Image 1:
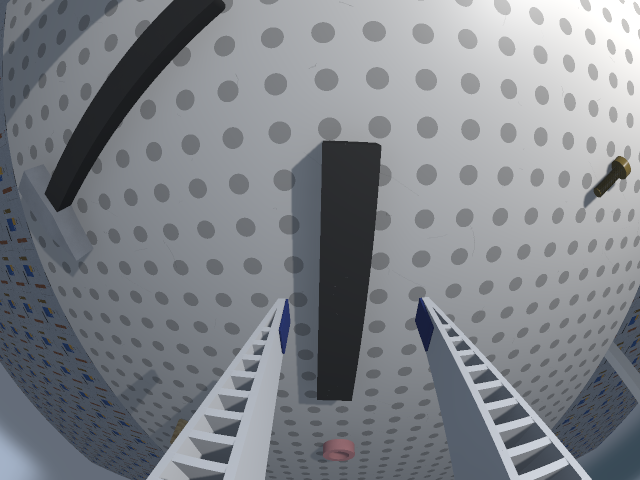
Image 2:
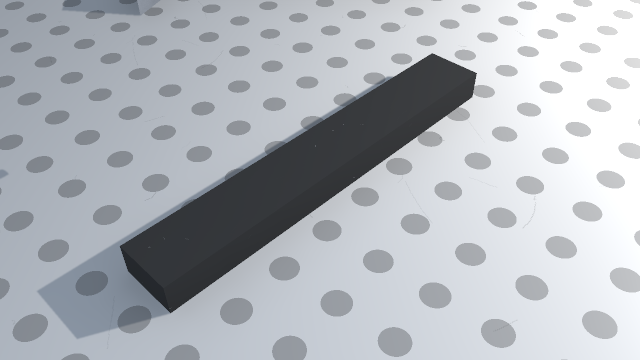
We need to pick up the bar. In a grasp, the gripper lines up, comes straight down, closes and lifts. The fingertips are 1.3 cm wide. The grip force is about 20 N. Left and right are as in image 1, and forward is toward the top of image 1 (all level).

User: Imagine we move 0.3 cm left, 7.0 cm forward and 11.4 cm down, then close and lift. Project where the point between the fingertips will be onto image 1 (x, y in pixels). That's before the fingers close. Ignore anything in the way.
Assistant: [341, 125]

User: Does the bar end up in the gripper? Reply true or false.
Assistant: false
